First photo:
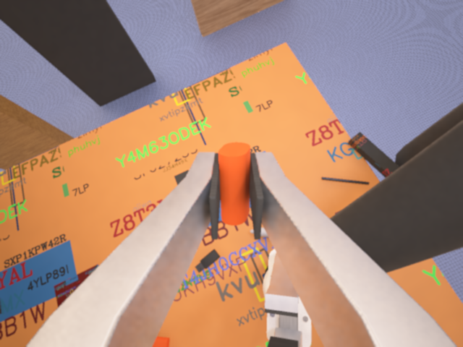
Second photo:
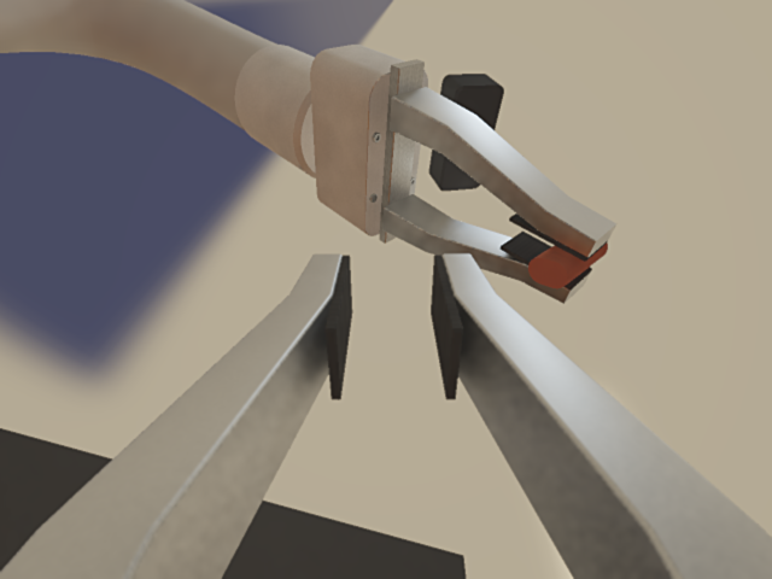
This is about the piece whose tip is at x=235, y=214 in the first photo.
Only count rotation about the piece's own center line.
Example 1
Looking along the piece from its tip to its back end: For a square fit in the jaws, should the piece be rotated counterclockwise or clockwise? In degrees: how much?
clockwise, 18°

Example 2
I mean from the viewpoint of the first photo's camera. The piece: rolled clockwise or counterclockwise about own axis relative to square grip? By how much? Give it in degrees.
clockwise, 18°
